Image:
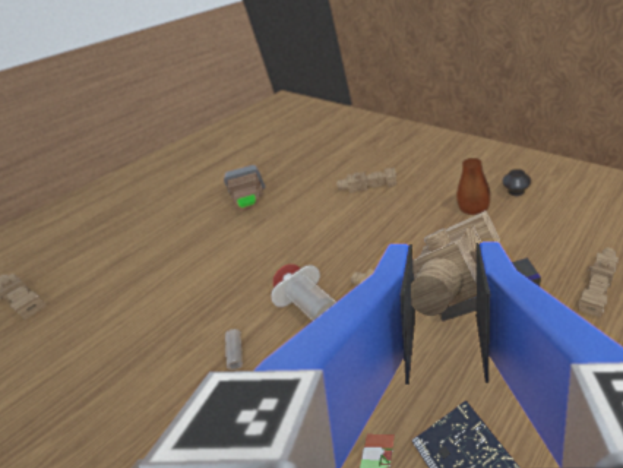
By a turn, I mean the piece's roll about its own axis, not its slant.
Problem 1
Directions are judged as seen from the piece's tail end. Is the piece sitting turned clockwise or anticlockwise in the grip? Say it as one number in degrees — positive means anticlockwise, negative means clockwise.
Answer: 25
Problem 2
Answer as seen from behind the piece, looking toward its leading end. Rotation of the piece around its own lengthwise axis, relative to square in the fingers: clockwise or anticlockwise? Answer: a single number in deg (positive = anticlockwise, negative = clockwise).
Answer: 25
